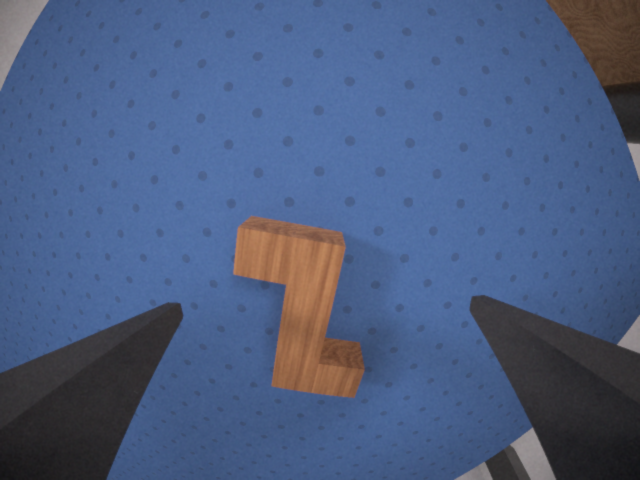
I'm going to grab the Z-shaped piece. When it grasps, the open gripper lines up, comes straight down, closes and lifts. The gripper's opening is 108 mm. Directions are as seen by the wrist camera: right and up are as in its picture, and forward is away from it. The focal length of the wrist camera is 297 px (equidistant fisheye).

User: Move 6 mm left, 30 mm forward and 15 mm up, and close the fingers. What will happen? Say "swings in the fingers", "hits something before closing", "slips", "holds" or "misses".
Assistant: holds

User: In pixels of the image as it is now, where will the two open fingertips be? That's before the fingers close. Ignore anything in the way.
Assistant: (196, 264) and (428, 259)

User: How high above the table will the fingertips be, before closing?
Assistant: 17 mm
